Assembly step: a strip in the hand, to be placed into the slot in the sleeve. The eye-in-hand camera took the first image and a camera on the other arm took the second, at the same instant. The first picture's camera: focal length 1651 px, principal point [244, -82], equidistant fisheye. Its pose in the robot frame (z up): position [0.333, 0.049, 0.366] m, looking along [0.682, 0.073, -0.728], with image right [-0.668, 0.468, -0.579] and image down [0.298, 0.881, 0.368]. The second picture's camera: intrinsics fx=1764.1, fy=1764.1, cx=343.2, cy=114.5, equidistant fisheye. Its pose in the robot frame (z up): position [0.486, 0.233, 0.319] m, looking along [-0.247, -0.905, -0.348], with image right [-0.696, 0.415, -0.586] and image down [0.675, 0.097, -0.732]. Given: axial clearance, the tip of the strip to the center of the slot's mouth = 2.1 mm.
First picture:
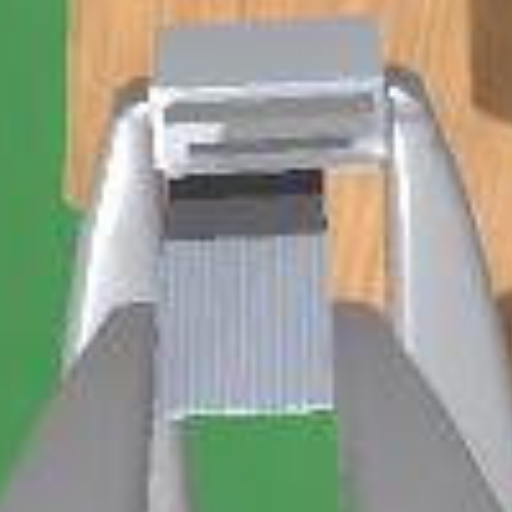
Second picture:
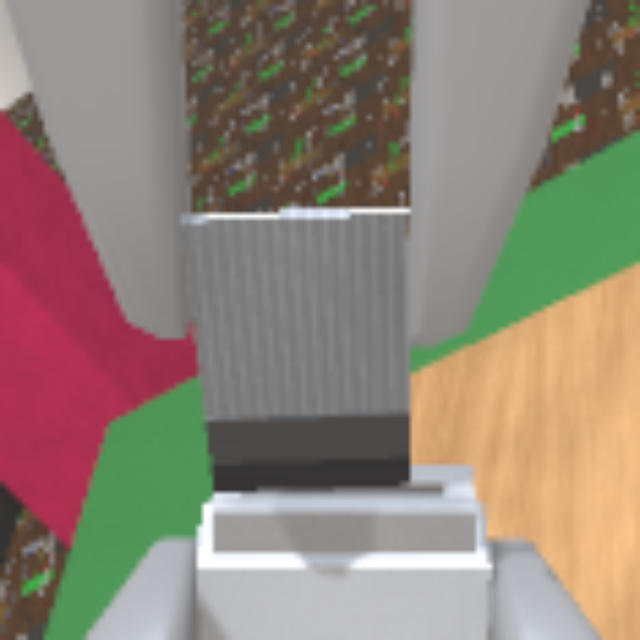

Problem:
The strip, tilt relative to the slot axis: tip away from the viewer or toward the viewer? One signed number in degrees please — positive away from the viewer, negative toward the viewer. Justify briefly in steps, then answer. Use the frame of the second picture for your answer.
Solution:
If it were straight, the strip would be seen about 55° from end-on
It's seen about 40° from end-on
Its back end leans 55 - 40 = 15° toward the viewer, so its tip points away from the viewer
Answer: 15
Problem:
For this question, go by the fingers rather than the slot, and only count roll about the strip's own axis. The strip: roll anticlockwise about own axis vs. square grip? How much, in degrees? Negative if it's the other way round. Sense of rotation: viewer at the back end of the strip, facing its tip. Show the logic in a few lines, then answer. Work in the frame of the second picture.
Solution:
Across its tip, its midline runs from [214, 487] to [409, 480]
Square in the fingers, that would run from [214, 481] to [409, 486]
So it's rolled about 4° anticlockwise
Answer: 4
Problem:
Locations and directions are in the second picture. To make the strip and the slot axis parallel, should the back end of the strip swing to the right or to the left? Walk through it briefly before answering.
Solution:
Tip at [311, 484]
30 mm back along its center line: [296, 248]
If it were straight, that would be at [308, 195]
The difference has a component of 11.6 px to the left
At about 12.0 px/mm, that's 11.6 / 12.0 = 1.0 mm
Its back end leans asin(1.0 / 30) = 2° that way, so its tip points to the right
Answer: Right
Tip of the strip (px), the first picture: [245, 175]
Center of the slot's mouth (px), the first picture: [270, 148]
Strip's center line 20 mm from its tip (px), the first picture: [244, 309]
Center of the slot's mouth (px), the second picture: [343, 488]
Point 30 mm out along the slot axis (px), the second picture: [343, 205]
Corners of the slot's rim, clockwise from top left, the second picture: [244, 483], [442, 483], [443, 493], [243, 493]
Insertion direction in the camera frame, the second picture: [0.00, 0.92, 0.39]
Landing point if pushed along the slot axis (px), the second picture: [311, 502]
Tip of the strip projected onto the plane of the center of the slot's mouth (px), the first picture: [245, 166]
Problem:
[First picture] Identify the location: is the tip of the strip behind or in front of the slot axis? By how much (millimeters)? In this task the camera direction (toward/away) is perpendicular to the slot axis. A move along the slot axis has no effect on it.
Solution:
2.4 mm behind
